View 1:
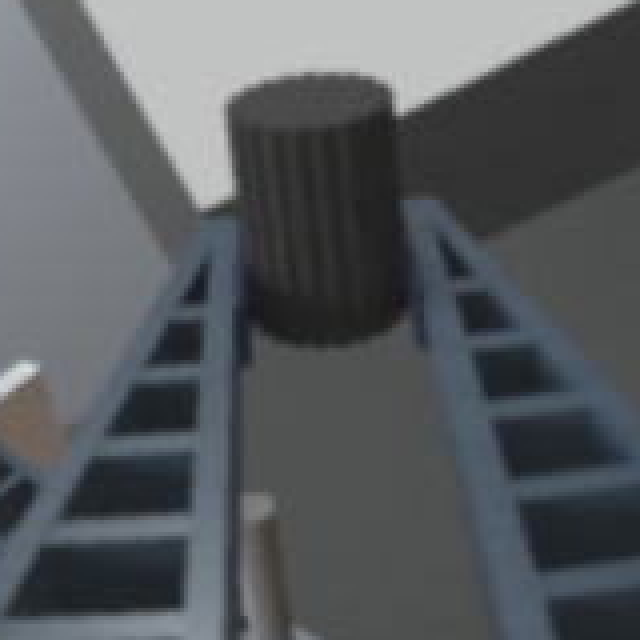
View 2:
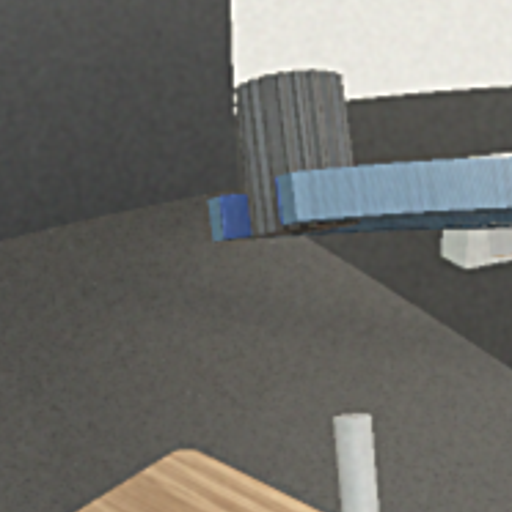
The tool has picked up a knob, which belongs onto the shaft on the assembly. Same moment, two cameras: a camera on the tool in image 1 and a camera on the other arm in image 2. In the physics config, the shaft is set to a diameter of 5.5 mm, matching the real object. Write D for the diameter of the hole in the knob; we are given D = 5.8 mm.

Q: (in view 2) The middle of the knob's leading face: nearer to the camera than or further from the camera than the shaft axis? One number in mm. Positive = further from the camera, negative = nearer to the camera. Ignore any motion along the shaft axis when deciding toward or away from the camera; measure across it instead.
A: 11

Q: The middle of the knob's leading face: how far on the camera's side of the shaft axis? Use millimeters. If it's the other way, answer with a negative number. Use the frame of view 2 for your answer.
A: -11

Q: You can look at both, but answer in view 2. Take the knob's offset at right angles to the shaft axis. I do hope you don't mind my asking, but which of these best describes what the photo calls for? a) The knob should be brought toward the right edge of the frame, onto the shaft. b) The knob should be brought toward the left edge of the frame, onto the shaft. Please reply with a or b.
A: a

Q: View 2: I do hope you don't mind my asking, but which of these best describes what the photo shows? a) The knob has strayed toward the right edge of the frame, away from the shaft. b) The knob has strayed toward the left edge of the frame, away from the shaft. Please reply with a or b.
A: b

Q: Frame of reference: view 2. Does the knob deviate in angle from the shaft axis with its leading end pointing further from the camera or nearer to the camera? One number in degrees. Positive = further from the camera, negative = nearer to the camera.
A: 1.7

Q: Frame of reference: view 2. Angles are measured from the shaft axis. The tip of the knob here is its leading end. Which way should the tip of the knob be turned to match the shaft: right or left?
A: Left
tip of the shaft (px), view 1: x=251, y=507
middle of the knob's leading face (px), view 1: x=330, y=309
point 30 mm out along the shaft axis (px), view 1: x=219, y=296
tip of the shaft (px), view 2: x=352, y=416
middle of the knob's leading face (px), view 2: x=306, y=229
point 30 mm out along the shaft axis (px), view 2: x=334, y=211
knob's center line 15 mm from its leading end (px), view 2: x=294, y=136
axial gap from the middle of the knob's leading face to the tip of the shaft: 29 mm
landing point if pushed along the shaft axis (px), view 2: x=322, y=410
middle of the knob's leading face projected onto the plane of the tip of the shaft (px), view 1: x=351, y=512

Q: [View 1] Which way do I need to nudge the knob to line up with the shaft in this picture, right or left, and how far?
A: Left, 12 mm
